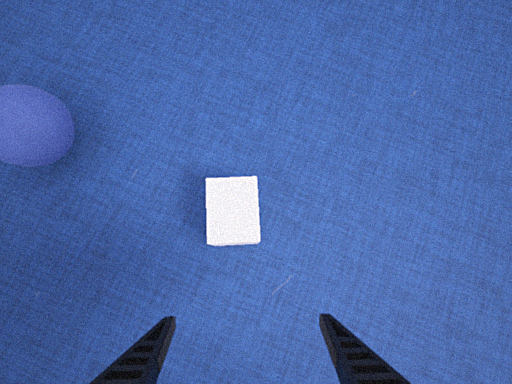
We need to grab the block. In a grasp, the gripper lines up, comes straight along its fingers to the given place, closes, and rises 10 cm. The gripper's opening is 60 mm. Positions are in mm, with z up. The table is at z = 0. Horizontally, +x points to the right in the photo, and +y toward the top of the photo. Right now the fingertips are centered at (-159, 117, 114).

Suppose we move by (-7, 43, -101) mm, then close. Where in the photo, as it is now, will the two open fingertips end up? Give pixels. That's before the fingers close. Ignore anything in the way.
(200, 233) and (277, 232)

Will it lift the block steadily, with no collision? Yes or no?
Yes
